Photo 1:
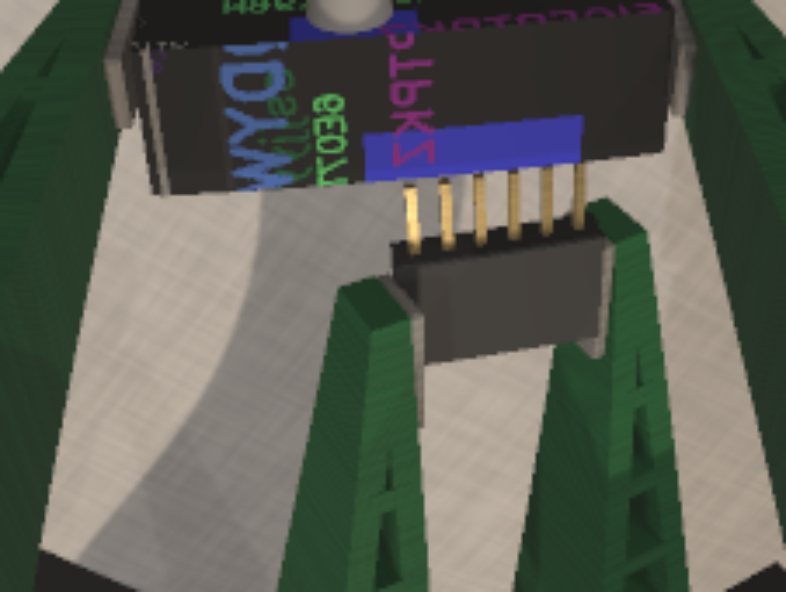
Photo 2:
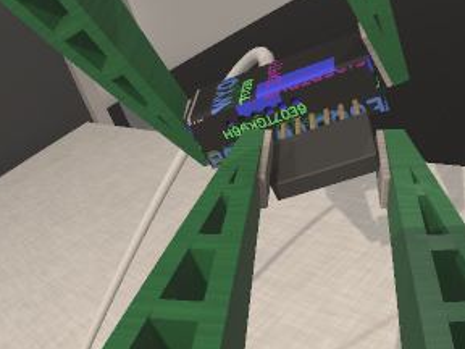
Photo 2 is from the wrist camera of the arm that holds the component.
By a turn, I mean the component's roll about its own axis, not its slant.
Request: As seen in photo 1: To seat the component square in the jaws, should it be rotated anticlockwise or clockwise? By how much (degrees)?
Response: 19° anticlockwise
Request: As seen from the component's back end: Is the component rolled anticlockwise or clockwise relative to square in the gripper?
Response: anticlockwise
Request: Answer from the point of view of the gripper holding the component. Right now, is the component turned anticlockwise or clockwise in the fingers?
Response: anticlockwise
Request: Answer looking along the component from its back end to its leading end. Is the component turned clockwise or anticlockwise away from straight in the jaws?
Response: anticlockwise
